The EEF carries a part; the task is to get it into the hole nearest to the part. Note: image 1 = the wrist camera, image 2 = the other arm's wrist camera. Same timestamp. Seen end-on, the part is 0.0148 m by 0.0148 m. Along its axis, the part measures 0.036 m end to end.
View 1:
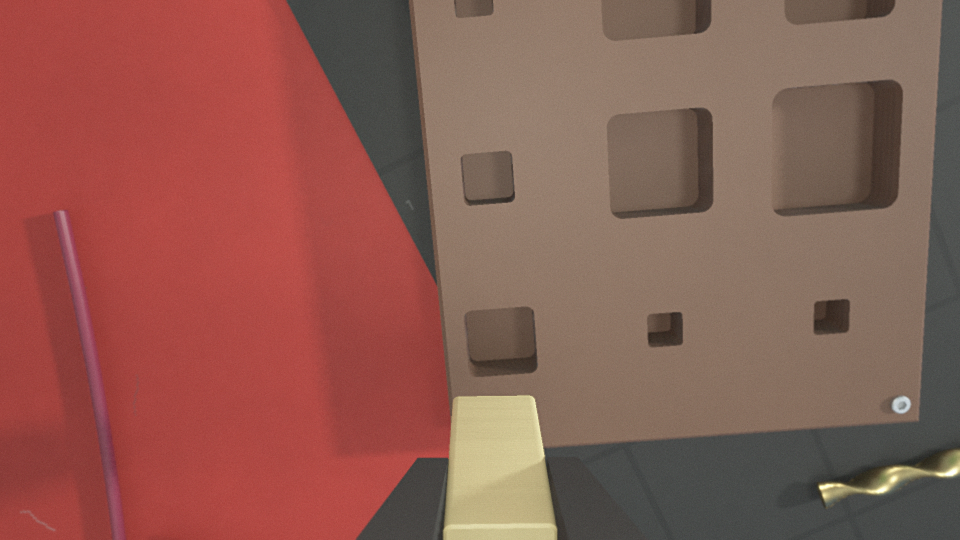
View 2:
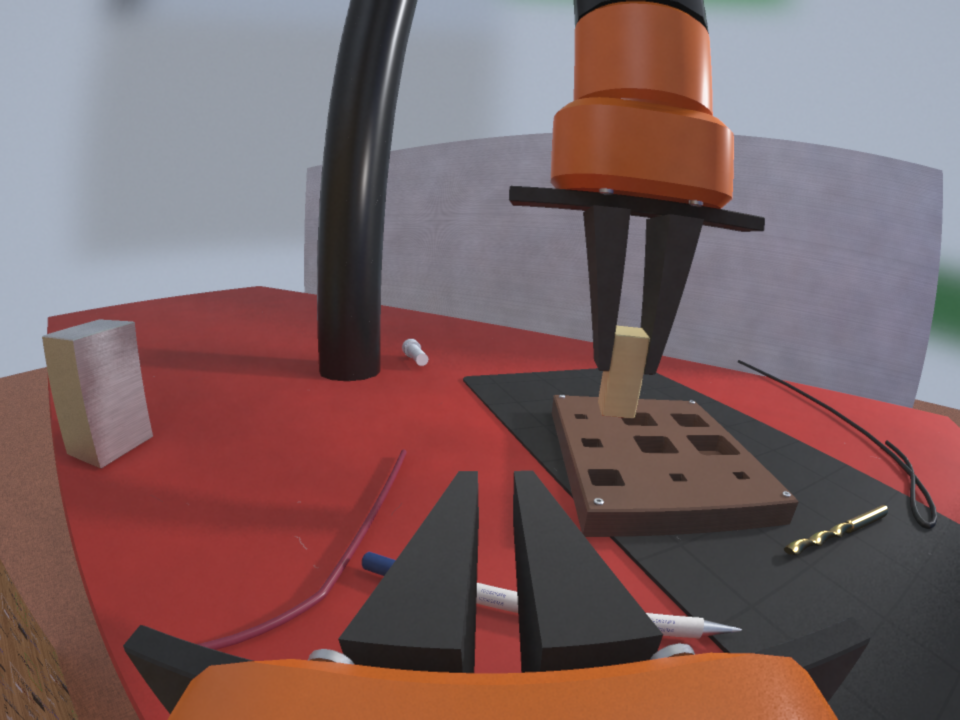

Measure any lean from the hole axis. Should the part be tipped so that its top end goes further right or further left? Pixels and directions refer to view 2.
left

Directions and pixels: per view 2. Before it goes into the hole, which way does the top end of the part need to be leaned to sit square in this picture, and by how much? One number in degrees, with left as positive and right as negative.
2°

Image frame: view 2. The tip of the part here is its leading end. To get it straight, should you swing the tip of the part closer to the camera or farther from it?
closer

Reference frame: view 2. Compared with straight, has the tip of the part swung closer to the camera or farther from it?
farther

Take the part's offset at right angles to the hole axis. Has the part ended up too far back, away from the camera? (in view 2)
No

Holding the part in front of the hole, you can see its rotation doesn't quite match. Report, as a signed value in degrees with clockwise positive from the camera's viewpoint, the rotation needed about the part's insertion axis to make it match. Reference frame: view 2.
-4 degrees

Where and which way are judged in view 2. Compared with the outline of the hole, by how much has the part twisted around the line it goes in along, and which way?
Clockwise, 4°.

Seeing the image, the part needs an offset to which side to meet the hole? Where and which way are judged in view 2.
The right

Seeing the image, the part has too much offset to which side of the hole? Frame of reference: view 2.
The left
